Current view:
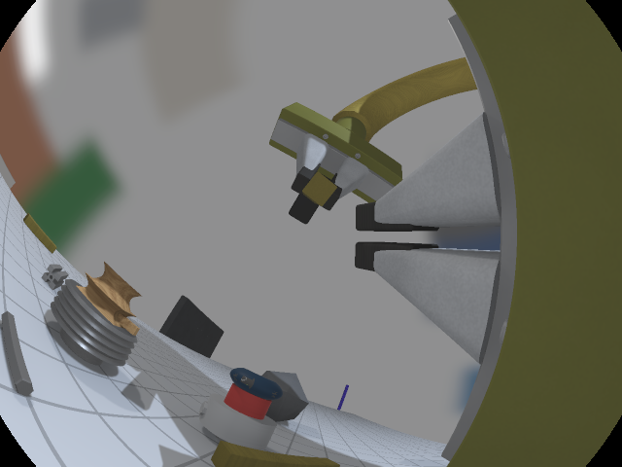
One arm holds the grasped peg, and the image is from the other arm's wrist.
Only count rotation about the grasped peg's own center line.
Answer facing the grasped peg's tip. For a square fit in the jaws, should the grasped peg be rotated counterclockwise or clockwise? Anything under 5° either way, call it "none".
counterclockwise
